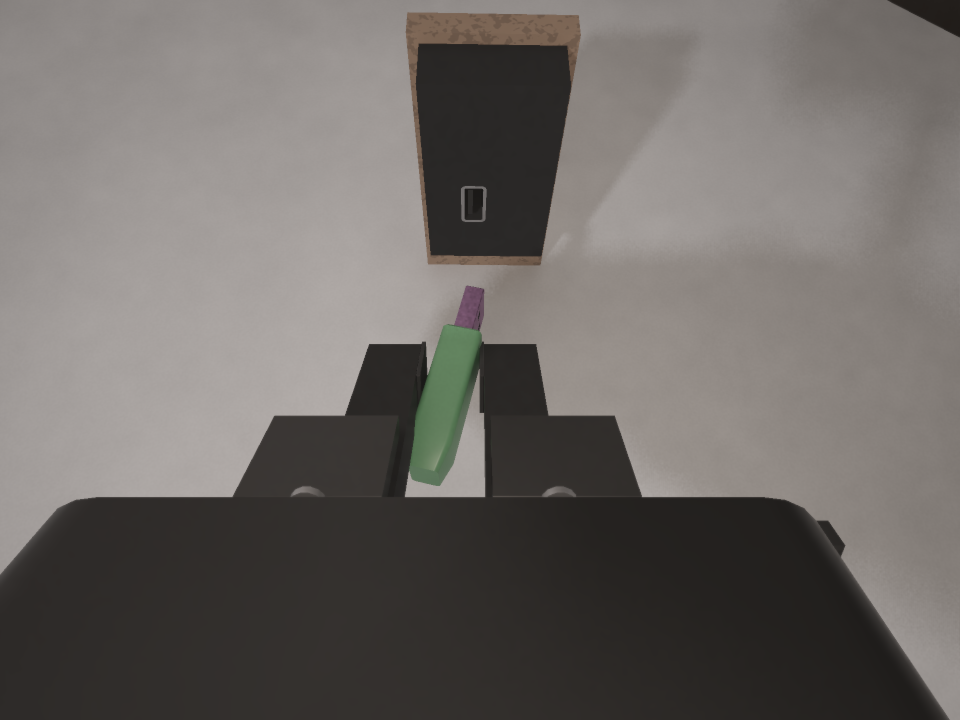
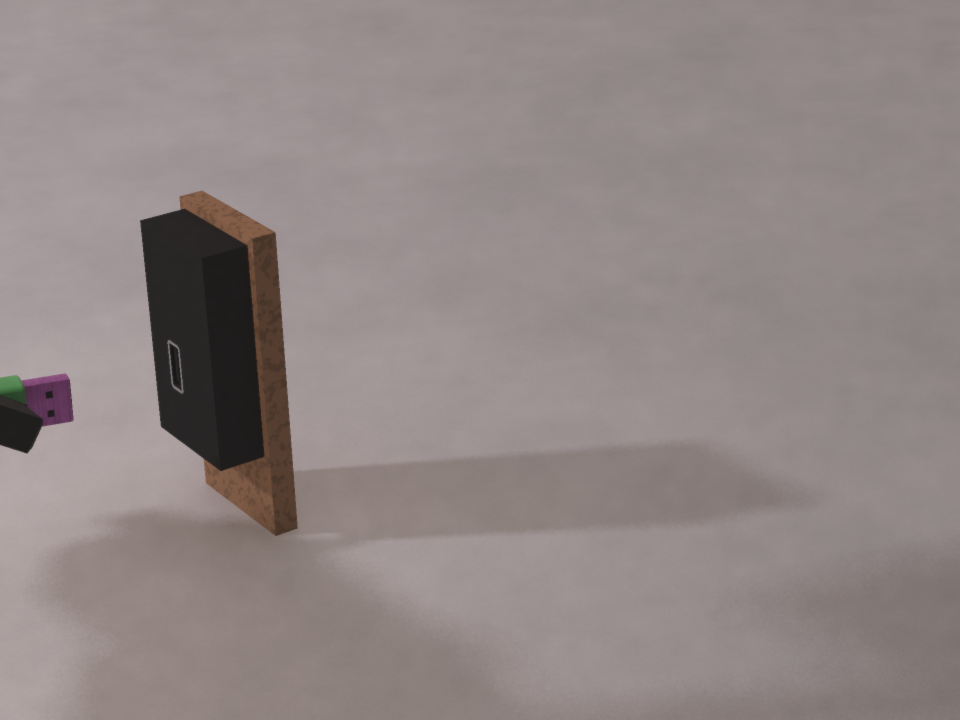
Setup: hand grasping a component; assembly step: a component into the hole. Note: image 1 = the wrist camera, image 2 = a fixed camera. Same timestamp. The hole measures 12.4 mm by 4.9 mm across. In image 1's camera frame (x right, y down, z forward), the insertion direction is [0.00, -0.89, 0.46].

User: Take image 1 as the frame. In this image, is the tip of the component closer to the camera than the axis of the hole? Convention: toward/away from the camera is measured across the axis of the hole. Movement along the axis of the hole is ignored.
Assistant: yes
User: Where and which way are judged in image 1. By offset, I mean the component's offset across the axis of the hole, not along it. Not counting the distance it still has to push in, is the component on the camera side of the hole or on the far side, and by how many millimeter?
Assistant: On the camera side, 0.7 mm.
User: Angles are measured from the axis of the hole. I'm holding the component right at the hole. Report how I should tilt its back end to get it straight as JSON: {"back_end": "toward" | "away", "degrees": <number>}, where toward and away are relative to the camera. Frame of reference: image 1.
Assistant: {"back_end": "away", "degrees": 2}
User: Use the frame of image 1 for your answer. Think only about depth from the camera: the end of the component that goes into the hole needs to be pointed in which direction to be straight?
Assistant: Toward the camera
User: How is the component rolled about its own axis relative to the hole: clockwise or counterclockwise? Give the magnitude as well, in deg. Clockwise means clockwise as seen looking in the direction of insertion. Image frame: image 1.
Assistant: 1° counterclockwise
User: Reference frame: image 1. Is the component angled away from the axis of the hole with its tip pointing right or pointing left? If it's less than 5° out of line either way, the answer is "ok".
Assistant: right
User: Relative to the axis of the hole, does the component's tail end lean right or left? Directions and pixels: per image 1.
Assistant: left
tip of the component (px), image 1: (475, 300)
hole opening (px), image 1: (473, 204)
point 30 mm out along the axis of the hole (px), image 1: (473, 298)
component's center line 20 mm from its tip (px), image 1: (455, 370)
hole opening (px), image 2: (175, 366)
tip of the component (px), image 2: (70, 397)
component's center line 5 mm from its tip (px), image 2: (50, 400)
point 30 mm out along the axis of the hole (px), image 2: (73, 397)
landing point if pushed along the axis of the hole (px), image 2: (176, 365)
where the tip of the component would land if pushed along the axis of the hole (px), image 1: (475, 202)
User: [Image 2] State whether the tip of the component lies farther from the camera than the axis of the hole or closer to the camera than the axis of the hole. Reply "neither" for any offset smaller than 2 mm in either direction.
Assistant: neither
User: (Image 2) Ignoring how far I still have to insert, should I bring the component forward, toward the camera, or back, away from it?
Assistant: I should bring it back.
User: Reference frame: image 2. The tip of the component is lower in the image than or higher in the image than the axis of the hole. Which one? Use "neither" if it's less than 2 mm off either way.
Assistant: neither
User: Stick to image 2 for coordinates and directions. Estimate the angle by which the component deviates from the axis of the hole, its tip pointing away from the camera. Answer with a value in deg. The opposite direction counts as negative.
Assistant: -11
